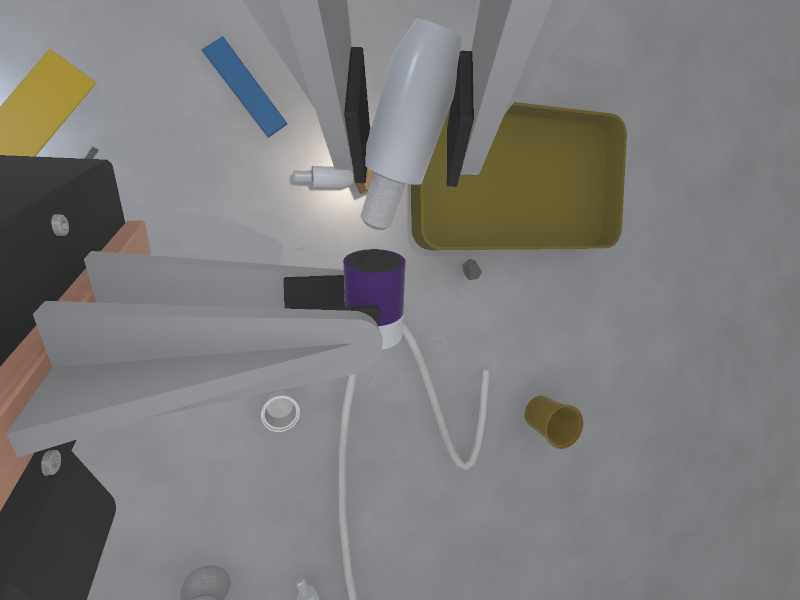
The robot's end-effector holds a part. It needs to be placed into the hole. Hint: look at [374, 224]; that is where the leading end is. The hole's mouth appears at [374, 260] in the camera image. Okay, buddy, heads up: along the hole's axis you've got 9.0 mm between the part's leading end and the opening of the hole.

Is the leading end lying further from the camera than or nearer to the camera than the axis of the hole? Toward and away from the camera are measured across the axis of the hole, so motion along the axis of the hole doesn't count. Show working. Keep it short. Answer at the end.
Leading end at [374, 224], hole at [374, 260]
Gap along the axis ≈ 9.0 mm
Pushed straight in, it lands at [374, 258]
Its miss has a component of 2.6 px further from the camera
Scale that way ≈ 1.51 px/mm
Offset = 2.6 / 1.51 = 1.7 mm
Answer: Further

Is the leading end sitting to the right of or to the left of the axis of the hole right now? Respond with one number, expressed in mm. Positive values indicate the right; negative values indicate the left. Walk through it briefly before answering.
Leading end at [374, 224], hole at [374, 260]
Gap along the axis ≈ 9.0 mm
Pushed straight in, it lands at [374, 258]
Its miss has a component of 0.1 px to the left
Scale that way ≈ 3.84 px/mm
Offset = 0.1 / 3.84 = 0.0 mm
Answer: 0.0

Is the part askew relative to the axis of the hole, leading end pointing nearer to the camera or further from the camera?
Further

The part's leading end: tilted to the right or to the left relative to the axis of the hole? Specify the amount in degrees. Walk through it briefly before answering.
Leading end at [374, 224]
30 mm back along its center line: [415, 99]
If it were straight, that would be at [374, 91]
The difference has a component of 41.0 px to the right
At about 4.61 px/mm, that's 41.0 / 4.61 = 8.9 mm
Its rear end leans asin(8.9 / 30) = 17° that way, so its leading end points to the left
Answer: 17 deg left

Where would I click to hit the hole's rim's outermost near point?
[374, 267]

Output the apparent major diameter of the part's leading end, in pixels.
22

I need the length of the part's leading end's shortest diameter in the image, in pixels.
8

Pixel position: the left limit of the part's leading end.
[363, 221]

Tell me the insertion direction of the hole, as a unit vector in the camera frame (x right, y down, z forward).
[-0.03, 0.88, 0.48]

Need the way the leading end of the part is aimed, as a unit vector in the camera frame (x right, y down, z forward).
[-0.33, 0.82, 0.48]
